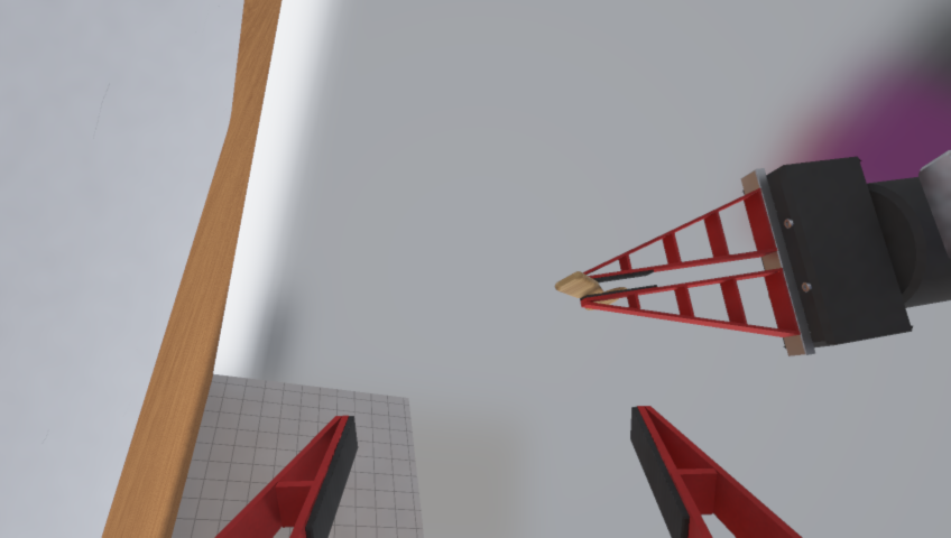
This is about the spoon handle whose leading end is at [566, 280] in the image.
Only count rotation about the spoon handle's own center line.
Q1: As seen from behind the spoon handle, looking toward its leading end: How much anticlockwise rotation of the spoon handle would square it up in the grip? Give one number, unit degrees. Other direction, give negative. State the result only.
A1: 16.5

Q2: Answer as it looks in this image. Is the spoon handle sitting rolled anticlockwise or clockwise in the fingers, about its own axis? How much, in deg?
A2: Anticlockwise, 16.5 degrees

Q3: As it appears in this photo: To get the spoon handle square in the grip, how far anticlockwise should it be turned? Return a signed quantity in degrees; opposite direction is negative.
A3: -16.5

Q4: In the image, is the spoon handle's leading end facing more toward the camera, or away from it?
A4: Toward
